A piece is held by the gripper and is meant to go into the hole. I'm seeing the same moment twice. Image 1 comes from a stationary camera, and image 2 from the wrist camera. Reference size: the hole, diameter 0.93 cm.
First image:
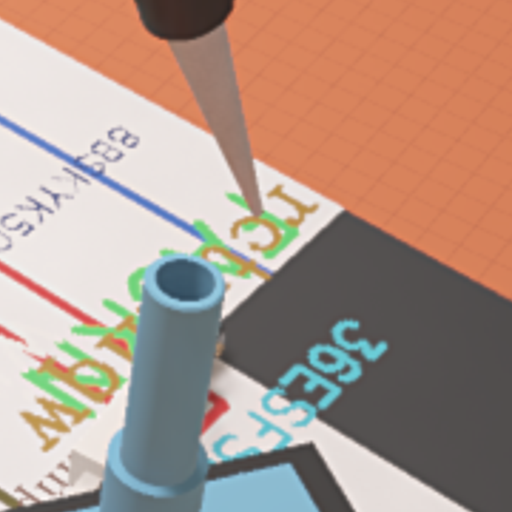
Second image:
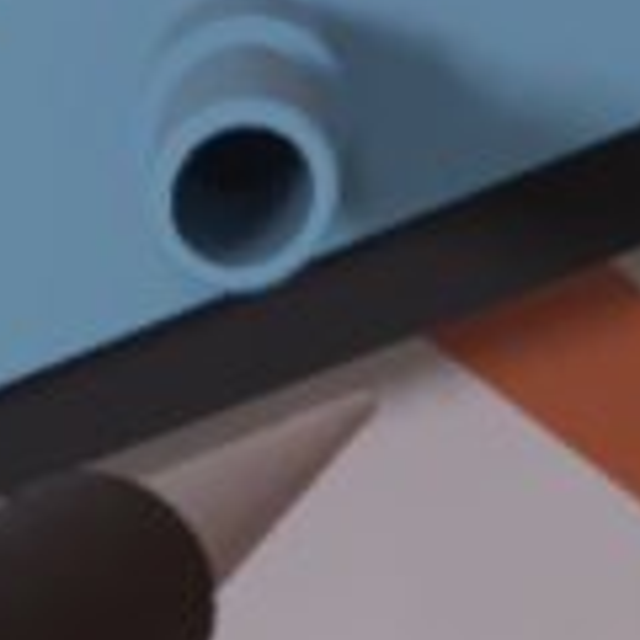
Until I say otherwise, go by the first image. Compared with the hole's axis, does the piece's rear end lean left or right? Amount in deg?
left, 20°
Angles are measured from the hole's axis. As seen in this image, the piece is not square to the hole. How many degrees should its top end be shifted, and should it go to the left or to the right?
20 degrees, to the right
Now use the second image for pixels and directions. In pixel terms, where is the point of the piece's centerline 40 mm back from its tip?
x=98, y=593
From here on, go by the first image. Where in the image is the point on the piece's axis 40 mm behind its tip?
x=189, y=12
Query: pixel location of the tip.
x=257, y=212
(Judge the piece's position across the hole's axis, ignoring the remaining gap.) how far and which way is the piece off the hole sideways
8.8 mm right
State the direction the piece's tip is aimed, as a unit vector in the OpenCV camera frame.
[0.37, 0.73, 0.58]
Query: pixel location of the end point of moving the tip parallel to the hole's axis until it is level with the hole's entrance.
x=237, y=327
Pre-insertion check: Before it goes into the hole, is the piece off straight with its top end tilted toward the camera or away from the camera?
Its top end is tilted 6° toward the camera.
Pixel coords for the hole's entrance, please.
x=185, y=280
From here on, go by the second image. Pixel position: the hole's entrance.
x=241, y=197
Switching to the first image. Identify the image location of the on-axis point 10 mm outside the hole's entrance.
x=192, y=233
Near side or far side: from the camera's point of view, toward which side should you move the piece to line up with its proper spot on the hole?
Far side
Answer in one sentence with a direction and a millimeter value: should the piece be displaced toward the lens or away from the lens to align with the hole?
It should be displaced 7.9 mm away from the lens.
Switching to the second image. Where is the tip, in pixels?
x=363, y=405
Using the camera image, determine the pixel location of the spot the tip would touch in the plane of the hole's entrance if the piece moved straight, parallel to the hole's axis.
x=348, y=335
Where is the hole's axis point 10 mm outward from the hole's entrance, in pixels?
x=242, y=218
